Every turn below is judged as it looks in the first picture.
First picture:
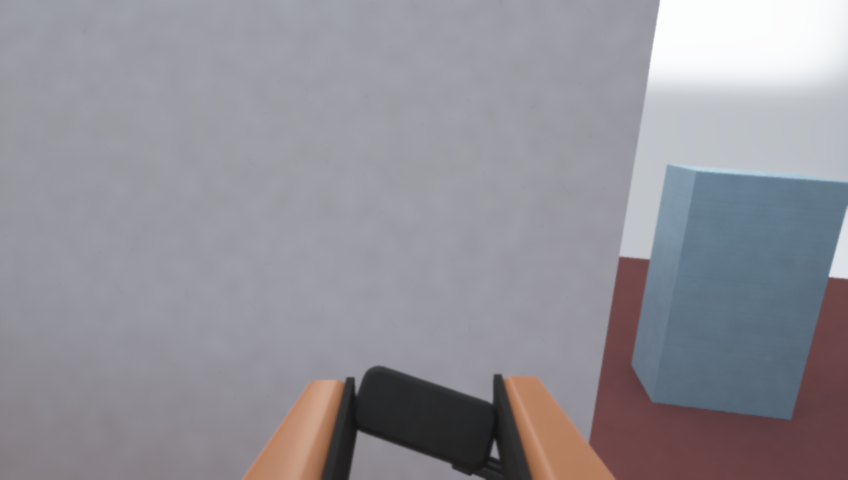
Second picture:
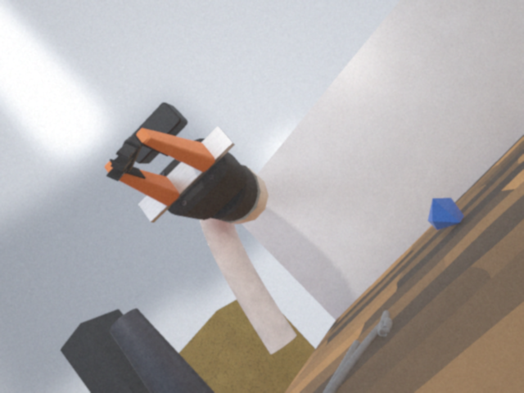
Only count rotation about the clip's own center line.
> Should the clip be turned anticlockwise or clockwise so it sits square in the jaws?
Anticlockwise
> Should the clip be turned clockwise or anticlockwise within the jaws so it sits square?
Anticlockwise
